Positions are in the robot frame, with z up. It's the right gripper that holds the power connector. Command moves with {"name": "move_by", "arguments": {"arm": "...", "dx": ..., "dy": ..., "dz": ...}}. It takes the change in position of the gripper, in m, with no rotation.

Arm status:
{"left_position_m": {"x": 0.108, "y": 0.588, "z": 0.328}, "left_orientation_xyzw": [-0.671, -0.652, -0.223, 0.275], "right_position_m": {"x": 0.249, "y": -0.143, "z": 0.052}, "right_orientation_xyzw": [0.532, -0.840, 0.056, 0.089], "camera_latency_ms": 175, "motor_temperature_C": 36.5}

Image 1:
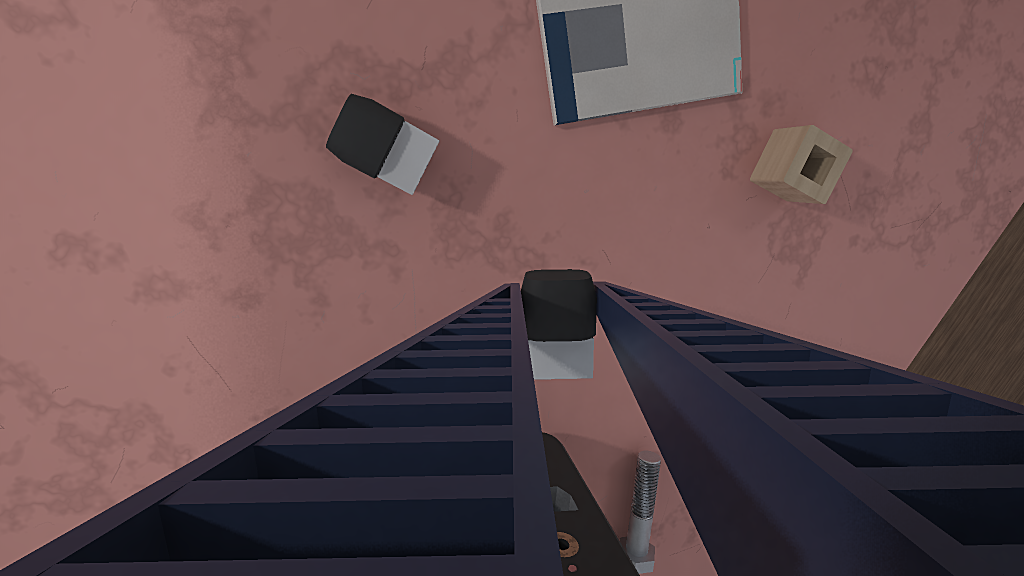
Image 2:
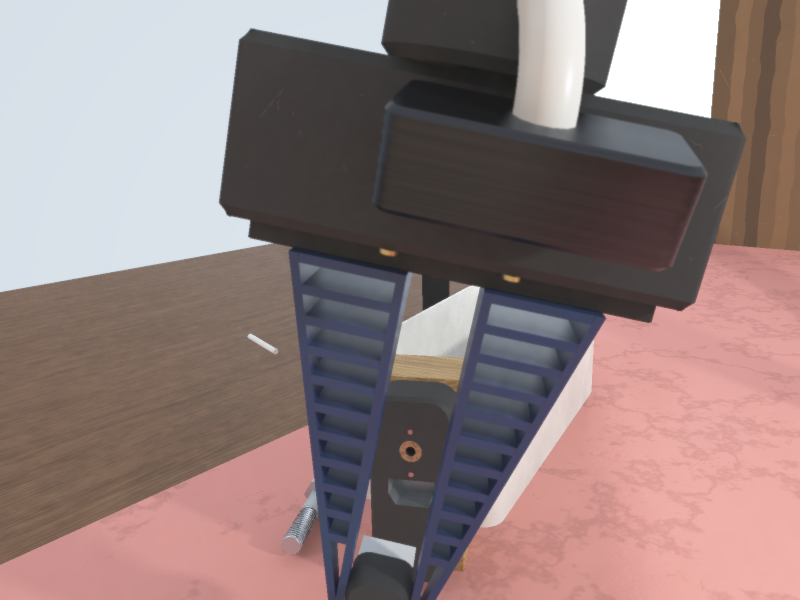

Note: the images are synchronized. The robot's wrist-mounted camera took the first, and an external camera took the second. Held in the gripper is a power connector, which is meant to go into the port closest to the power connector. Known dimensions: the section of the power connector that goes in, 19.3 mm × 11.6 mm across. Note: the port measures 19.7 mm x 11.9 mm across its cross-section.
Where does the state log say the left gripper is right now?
{"x": 0.108, "y": 0.588, "z": 0.328}
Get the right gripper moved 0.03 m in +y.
{"name": "move_by", "arguments": {"arm": "right", "dx": 0.000, "dy": 0.030, "dz": 0.000}}
